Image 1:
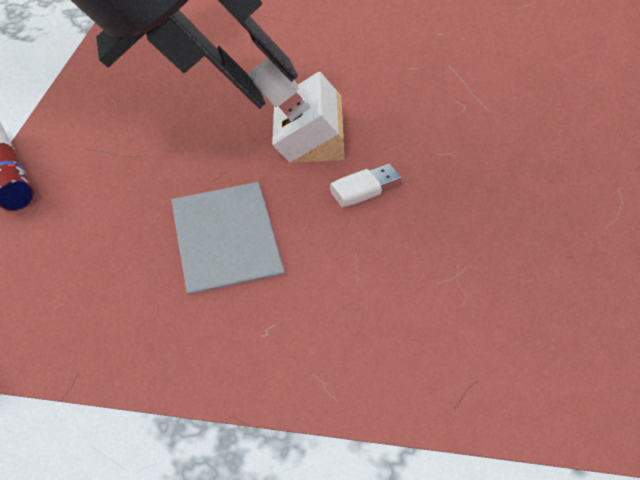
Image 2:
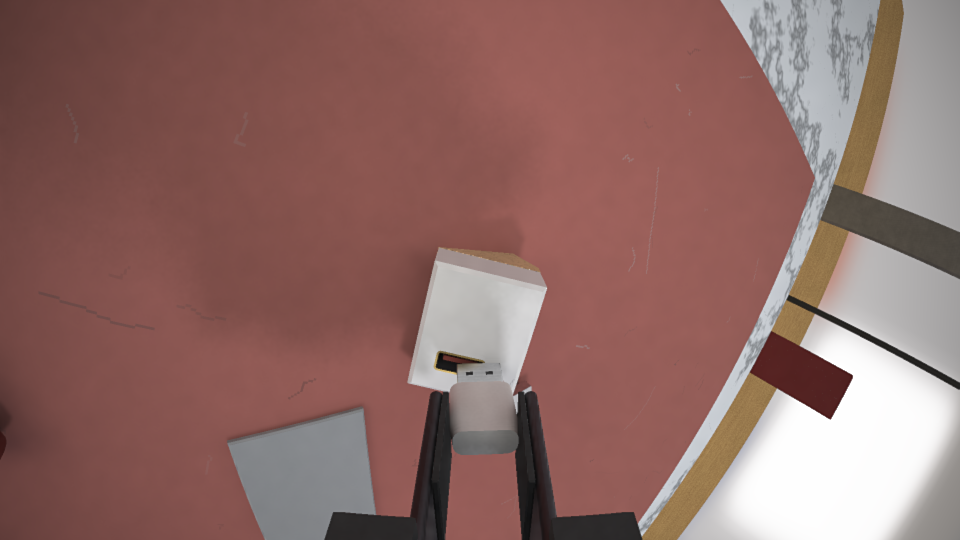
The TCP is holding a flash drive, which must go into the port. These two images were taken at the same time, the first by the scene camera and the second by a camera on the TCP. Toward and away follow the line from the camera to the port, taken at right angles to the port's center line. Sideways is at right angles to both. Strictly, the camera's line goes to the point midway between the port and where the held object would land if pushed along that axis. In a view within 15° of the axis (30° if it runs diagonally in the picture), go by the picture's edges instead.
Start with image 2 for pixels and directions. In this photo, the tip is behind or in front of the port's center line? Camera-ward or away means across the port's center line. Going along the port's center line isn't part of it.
Behind

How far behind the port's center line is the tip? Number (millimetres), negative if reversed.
+1.1

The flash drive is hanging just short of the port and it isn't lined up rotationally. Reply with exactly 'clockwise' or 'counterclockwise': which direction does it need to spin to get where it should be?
clockwise

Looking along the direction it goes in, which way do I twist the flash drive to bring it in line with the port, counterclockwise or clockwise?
Twist it 14° clockwise.

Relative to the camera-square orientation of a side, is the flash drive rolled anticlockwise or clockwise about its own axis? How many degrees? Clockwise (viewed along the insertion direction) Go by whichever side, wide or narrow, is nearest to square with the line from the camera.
5° clockwise

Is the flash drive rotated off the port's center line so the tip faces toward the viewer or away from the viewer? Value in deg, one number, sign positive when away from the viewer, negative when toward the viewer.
-1

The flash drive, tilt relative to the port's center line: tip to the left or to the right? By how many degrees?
2° left

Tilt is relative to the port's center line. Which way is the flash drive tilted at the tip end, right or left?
Left
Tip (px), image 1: (300, 112)
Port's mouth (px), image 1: (291, 118)
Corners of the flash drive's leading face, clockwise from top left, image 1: (289, 117), (308, 103), (310, 107), (291, 121)
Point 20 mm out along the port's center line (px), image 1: (266, 91)
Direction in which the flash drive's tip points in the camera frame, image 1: [0.55, 0.56, 0.62]
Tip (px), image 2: (478, 369)
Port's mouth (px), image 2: (459, 365)
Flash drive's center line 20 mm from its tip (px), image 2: (482, 410)
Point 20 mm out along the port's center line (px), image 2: (456, 403)
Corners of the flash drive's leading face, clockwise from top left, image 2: (456, 363), (500, 362), (499, 376), (456, 377)
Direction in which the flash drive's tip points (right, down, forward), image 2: [-0.06, -0.31, 0.95]
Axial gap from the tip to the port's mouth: 0.4 mm
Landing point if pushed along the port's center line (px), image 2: (478, 369)
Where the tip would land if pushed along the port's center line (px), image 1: (300, 113)

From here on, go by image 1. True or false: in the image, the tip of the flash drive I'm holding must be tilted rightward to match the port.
True

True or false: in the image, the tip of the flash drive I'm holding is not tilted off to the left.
False

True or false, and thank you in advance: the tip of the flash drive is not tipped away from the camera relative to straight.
False

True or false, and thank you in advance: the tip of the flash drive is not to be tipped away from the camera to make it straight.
True
